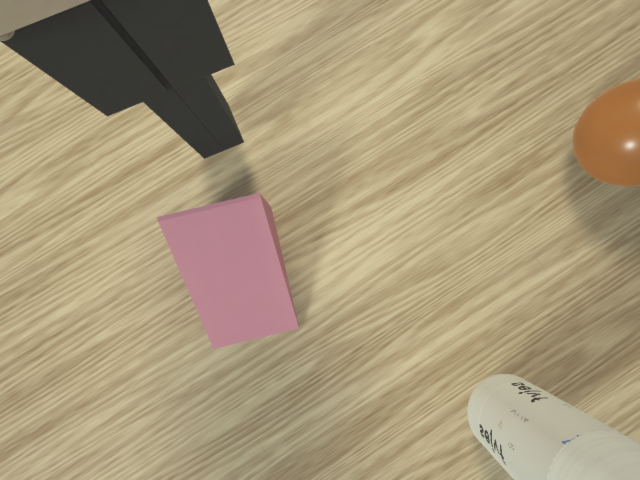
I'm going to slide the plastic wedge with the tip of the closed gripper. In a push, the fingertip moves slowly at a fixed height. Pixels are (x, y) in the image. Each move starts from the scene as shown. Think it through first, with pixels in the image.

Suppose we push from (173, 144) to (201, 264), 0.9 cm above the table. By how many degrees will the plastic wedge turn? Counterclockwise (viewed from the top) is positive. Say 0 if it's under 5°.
Center of mass: (233, 258)
Looking along the push, its line passes 1.8 cm right of the center of mass.
Pushing on the right turns it counterclockwise.
Answer: 31

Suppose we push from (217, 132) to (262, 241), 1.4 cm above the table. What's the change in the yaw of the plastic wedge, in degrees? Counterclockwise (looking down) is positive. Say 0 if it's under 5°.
Center of mass: (233, 258)
Looking along the push, its line passes 1.7 cm left of the center of mass.
Pushing on the left turns it clockwise.
Answer: -19

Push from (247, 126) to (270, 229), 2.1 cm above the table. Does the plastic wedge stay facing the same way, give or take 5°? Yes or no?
Center of mass: (233, 258)
Looking along the push, its line passes 2.2 cm left of the center of mass.
Pushing on the left turns it clockwise.
Answer: No

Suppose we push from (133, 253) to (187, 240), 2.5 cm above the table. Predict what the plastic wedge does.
Center of mass: (233, 258)
Looking along the push, its line passes 1.3 cm left of the center of mass.
Pushing on the left turns it clockwise.
Answer: It slides, and turns clockwise by about 10° (seen from above).
